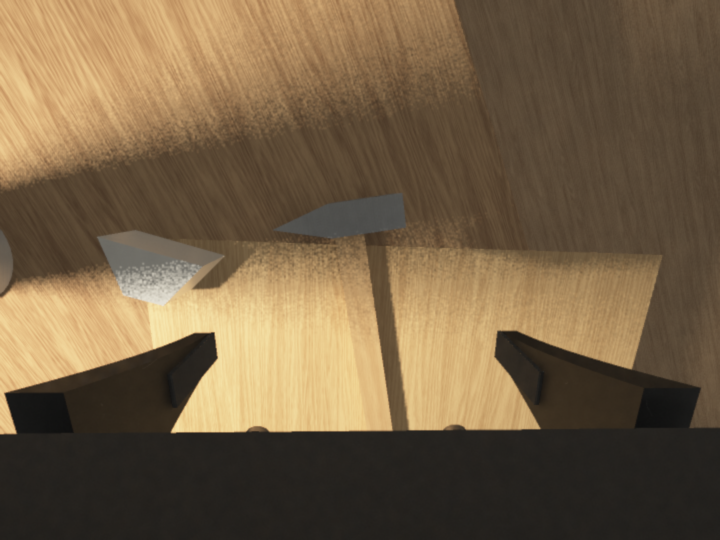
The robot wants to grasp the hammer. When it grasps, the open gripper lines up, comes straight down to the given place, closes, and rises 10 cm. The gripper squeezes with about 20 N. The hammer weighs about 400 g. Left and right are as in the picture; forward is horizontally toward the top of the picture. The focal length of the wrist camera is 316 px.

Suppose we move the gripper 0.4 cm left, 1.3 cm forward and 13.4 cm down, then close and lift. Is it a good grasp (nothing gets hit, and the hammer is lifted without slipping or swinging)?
Yes.

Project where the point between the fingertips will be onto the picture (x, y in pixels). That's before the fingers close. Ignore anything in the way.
(351, 247)

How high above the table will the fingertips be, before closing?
1.1 cm
